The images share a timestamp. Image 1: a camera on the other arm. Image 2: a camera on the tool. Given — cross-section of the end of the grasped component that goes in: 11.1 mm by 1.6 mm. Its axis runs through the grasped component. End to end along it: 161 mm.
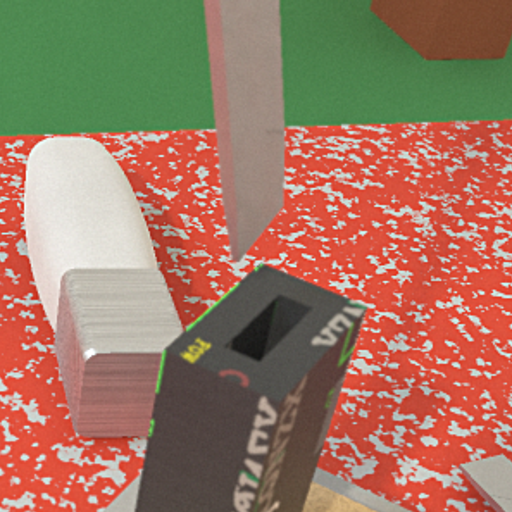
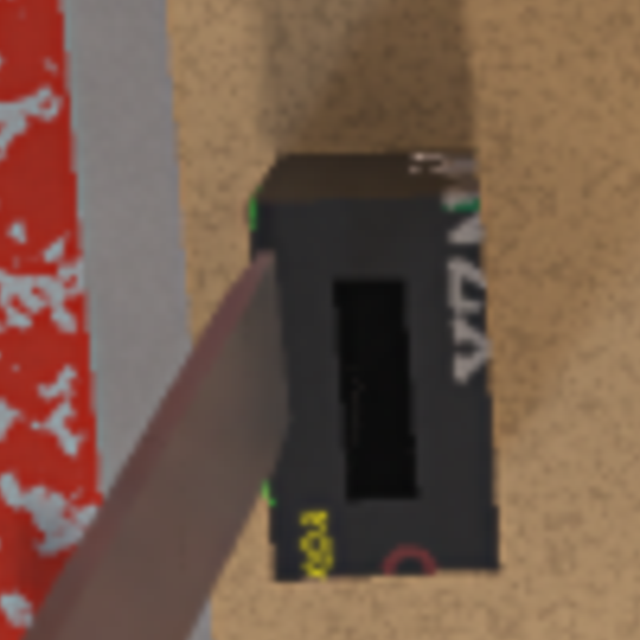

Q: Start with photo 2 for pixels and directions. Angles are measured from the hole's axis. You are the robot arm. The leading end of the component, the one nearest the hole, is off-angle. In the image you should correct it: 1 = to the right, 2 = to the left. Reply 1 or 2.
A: 2
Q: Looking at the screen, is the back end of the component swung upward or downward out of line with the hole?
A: downward
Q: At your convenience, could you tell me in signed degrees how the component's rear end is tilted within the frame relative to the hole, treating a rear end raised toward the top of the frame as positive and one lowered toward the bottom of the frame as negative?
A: -14°
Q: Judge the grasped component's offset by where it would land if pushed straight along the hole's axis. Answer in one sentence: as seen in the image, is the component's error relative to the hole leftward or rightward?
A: Its error is leftward.
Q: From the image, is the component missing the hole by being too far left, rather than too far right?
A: Yes
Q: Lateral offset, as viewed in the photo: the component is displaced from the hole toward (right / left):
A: Left
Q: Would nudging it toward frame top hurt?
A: Yes
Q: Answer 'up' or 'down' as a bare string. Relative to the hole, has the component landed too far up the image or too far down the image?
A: up
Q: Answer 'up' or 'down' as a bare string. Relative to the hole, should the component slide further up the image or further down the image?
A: down
